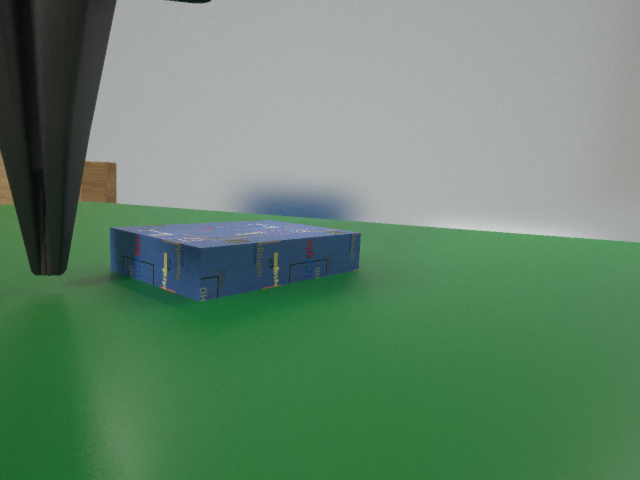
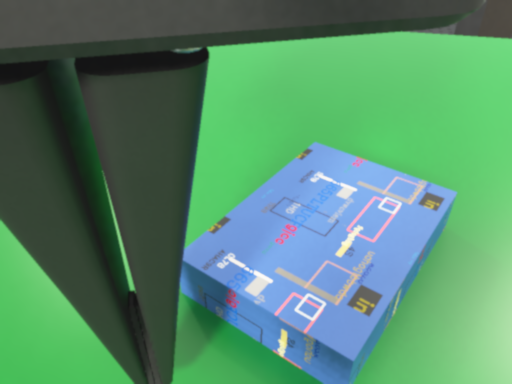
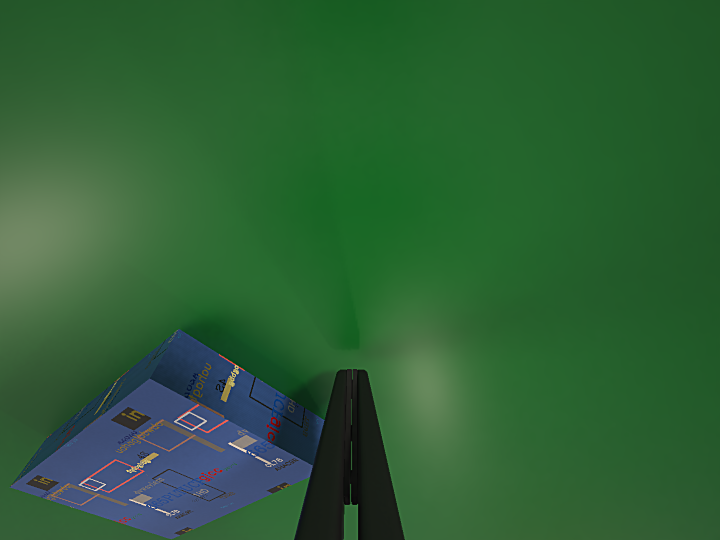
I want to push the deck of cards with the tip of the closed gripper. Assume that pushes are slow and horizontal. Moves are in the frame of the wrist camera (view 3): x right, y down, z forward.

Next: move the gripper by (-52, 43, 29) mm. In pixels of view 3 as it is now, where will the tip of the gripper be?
(230, 455)

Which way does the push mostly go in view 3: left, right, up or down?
left

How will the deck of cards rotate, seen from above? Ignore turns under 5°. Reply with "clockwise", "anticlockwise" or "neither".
clockwise

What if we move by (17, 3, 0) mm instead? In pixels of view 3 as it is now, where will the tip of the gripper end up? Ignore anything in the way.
(401, 382)
